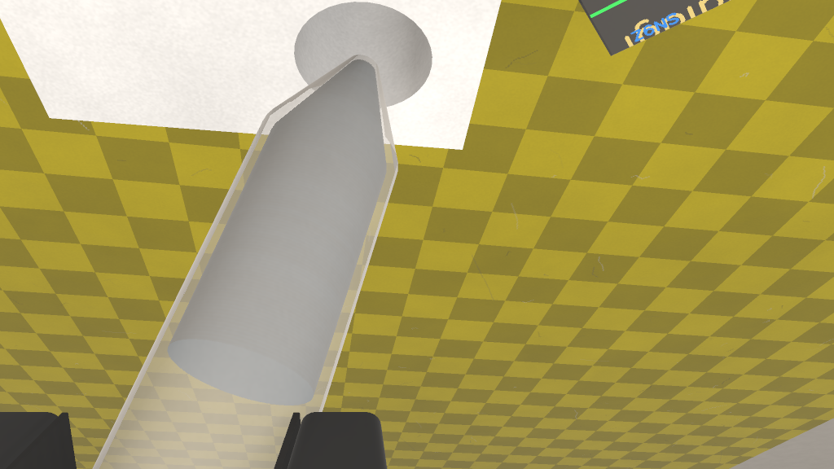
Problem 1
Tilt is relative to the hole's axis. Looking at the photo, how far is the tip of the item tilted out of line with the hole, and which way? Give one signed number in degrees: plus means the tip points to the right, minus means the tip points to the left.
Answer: 13°
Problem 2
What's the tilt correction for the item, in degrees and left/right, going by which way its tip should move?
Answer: 13° left
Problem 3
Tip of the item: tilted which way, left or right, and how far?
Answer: 13° to the right
